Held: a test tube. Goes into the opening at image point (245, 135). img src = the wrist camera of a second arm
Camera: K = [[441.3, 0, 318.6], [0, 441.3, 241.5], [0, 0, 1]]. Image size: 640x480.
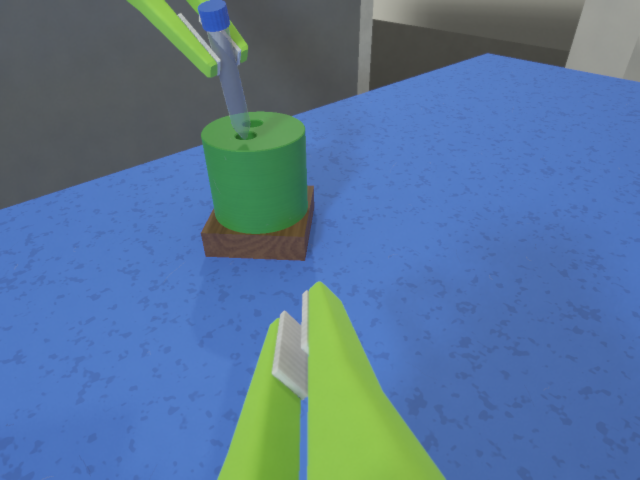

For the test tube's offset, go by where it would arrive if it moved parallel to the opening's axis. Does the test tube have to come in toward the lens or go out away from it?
out
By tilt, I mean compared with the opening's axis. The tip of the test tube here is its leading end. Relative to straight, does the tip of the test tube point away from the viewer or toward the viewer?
away
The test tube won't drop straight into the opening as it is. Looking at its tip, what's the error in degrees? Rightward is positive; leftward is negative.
+6°
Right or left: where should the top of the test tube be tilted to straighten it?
right
